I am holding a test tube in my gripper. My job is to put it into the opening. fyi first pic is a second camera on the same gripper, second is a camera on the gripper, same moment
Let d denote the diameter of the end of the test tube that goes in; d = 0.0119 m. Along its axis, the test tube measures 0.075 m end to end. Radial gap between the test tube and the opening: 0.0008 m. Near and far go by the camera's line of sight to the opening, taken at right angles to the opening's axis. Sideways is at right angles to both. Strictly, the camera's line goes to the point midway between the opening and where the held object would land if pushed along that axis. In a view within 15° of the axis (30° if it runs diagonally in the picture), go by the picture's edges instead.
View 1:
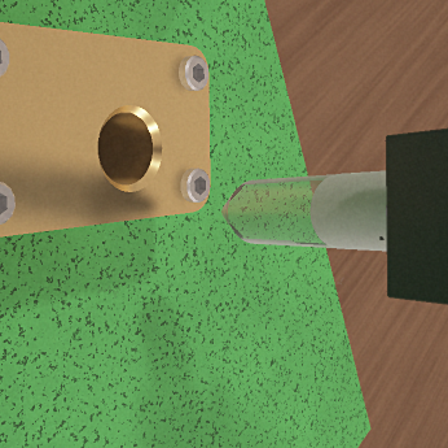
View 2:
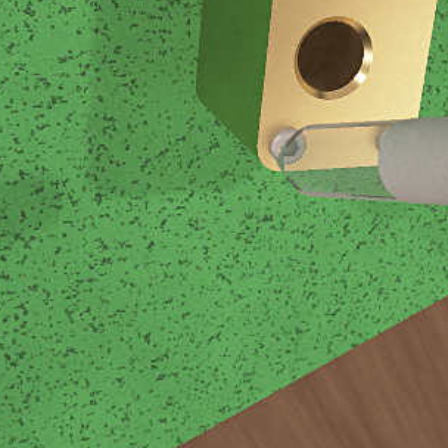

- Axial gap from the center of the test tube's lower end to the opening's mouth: 10.1 mm
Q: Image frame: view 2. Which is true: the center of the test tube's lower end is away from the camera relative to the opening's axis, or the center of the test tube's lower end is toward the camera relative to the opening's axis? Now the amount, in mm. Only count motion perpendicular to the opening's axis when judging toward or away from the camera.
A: 1.3 mm toward
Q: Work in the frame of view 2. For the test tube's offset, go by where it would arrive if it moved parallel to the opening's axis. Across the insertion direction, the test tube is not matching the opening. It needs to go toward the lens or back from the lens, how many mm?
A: Back from the lens, 1.3 mm.
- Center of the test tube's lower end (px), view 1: (228, 211)
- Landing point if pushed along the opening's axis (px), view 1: (189, 208)
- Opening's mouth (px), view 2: (334, 58)
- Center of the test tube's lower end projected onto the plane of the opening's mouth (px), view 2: (261, 140)
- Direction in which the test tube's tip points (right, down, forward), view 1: [-0.62, 0.00, 0.79]
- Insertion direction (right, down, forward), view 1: [-0.86, -0.06, 0.50]
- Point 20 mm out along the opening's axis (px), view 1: (215, 151)
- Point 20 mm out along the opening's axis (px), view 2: (386, 93)
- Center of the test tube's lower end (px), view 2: (283, 160)
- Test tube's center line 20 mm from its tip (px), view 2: (346, 160)
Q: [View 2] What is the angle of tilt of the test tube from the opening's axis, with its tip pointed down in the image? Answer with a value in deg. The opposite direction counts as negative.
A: 20
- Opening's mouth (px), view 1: (131, 148)
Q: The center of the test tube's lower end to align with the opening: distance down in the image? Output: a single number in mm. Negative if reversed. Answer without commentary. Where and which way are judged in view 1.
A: -10.9
